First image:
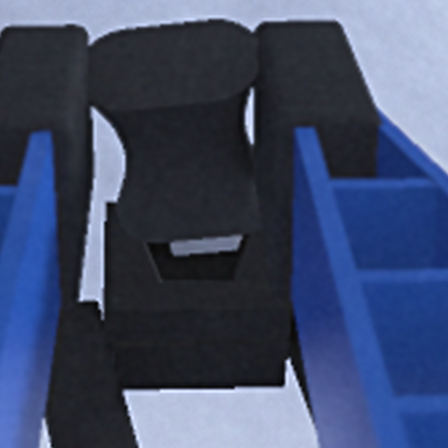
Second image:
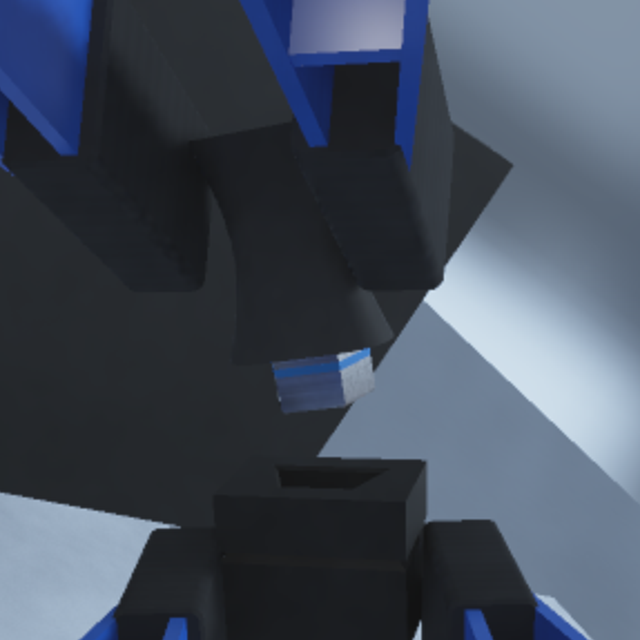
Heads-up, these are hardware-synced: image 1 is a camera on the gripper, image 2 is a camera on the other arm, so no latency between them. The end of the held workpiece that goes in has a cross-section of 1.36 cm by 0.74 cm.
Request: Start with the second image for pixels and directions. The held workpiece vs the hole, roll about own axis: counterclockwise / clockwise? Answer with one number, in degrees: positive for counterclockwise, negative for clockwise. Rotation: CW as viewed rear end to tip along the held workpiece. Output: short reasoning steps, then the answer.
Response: Across its tip, its midline runs from [275, 408] to [366, 397]
Matched to the hole, that would run from [275, 408] to [366, 397]
So it's rolled about 0°
Answer: 0
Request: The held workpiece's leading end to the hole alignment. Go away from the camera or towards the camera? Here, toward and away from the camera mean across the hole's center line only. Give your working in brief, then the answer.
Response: The second image: tip at [320, 403], hole at [323, 476]
The first image: tip at [205, 230], hole at [196, 253]
Let g be the gap along the axis, d the offset away from the second image's camera, and s the offset to the right in the second image
s ≈ 0.0 mm
In the second image it looks 9.7 mm out along the axis: 0.96 g + 0.29 d = 9.7
In the first image it looks 3.0 mm out along the axis: 0.57 g + 0.79 d + 0.22 s = 3.0
Solving: g = 11.5 mm, d = -4.5 mm
Answer: Away
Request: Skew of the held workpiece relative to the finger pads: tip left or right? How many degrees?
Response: 8° right
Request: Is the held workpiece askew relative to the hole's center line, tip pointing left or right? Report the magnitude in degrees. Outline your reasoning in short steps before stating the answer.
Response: Tip at [320, 403]
30 mm back along its center line: [278, 162]
If it were straight, that would be at [310, 158]
The difference has a component of 32.2 px left
At about 8.21 px/mm, that's 32.2 / 8.21 = 3.9 mm
Its rear end leans asin(3.9 / 30) = 7° that way, so its tip points right
Answer: 7° right
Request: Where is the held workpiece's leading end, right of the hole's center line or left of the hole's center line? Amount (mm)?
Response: 0.0 mm
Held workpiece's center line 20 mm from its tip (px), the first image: [184, 139]
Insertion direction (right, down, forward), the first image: [0.01, 0.61, 0.79]
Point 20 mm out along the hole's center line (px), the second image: [317, 331]
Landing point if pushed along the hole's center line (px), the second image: [323, 486]
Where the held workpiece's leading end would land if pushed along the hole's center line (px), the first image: [204, 278]
